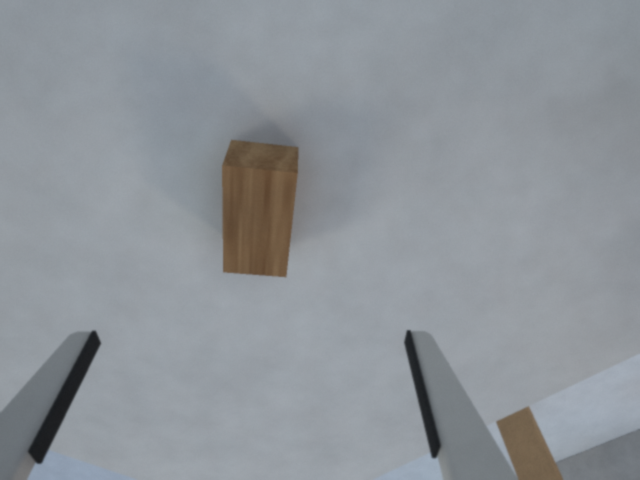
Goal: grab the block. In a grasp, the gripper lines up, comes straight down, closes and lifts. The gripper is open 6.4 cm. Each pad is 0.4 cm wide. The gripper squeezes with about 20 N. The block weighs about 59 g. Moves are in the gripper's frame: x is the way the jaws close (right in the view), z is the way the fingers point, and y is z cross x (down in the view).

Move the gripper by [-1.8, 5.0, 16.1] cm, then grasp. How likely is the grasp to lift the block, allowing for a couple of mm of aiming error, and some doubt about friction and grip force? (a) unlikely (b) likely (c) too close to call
b
